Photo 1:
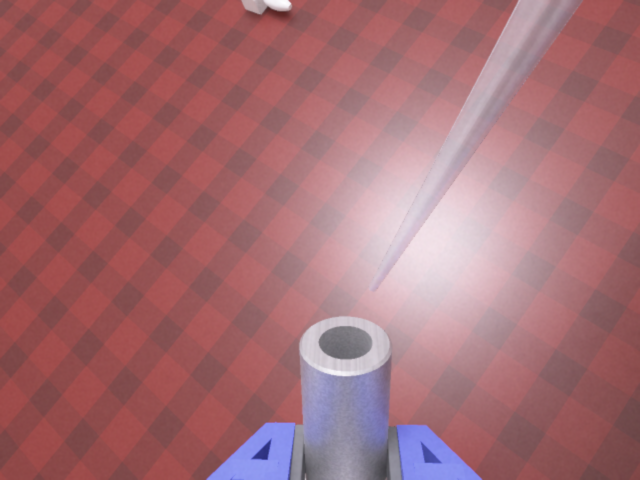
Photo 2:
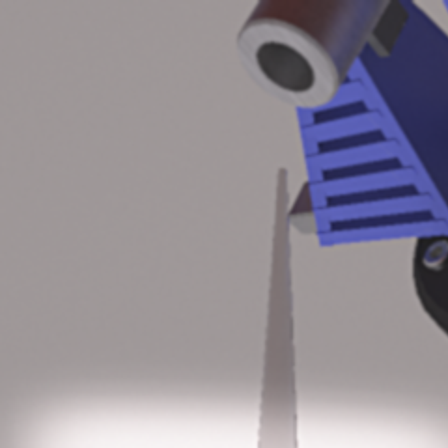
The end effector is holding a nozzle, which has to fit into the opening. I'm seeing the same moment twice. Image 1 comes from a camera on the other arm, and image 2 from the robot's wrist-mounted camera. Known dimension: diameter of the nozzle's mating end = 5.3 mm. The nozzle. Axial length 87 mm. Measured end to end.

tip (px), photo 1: (372, 288)
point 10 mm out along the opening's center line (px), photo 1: (345, 282)
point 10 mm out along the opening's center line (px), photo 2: (246, 132)
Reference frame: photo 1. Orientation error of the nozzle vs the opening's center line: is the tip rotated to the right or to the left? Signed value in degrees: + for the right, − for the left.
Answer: -21
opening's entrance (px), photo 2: (285, 67)
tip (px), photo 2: (282, 170)
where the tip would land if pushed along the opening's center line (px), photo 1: (370, 364)
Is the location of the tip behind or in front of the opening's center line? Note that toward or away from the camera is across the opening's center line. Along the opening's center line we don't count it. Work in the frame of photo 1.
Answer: in front
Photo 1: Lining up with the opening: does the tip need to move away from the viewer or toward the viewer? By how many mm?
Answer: away, 5 mm
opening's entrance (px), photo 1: (345, 341)
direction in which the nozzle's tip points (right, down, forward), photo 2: [0.04, -0.93, 0.36]
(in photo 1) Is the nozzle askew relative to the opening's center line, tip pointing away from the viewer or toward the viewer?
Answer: away
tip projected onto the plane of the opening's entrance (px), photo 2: (328, 91)
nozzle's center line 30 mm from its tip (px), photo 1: (504, 74)
